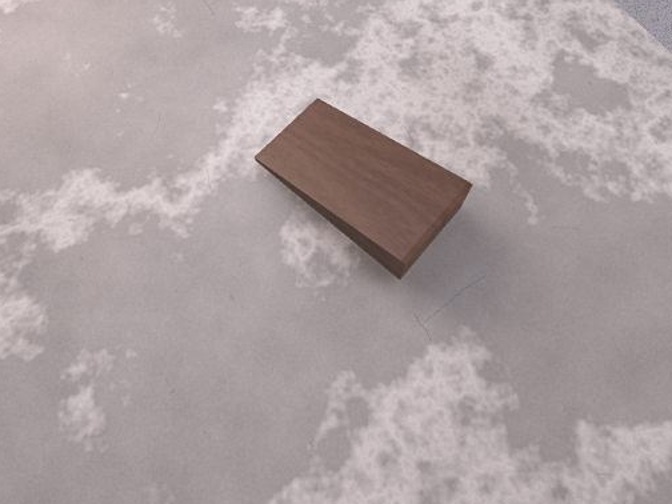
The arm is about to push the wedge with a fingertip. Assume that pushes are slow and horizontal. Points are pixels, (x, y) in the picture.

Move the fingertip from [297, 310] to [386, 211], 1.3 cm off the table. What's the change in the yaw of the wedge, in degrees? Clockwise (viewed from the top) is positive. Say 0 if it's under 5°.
-8
